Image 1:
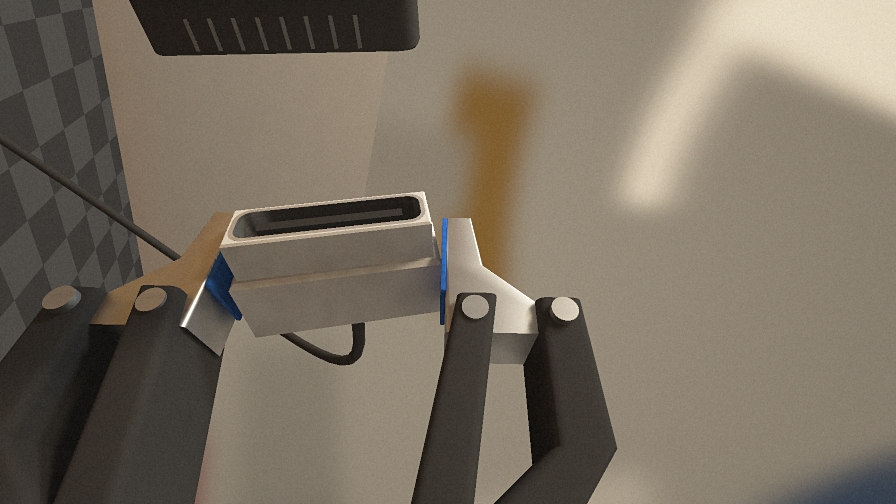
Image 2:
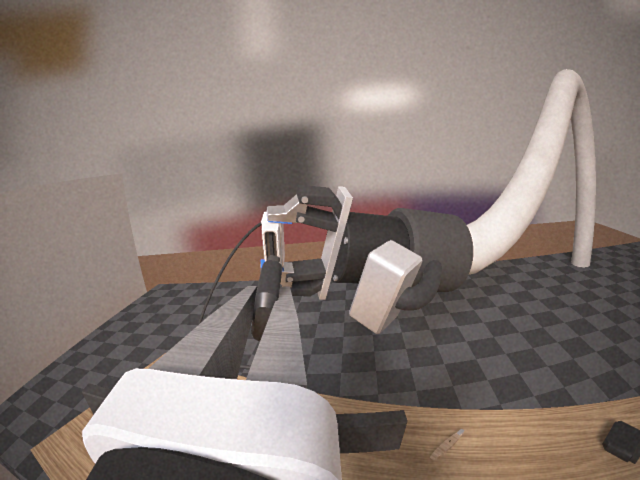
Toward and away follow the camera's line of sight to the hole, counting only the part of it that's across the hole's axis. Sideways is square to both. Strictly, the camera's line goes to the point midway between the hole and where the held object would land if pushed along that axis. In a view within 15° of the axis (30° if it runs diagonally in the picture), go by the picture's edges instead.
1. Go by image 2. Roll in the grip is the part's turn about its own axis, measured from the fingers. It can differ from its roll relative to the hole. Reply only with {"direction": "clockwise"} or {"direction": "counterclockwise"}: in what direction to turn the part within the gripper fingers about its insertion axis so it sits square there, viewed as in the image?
{"direction": "counterclockwise"}
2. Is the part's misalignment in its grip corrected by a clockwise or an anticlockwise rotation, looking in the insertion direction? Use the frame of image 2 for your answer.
Anticlockwise
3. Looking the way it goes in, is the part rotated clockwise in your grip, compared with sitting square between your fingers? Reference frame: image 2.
Yes
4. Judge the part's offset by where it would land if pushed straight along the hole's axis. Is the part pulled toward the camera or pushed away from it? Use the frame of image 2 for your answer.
pulled
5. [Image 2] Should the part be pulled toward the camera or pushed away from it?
pushed
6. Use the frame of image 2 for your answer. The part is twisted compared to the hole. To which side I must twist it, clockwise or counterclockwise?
Counterclockwise
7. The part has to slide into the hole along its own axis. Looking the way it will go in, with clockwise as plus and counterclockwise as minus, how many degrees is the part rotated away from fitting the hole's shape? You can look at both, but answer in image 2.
+12°
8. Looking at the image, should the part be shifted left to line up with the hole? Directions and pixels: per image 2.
Yes
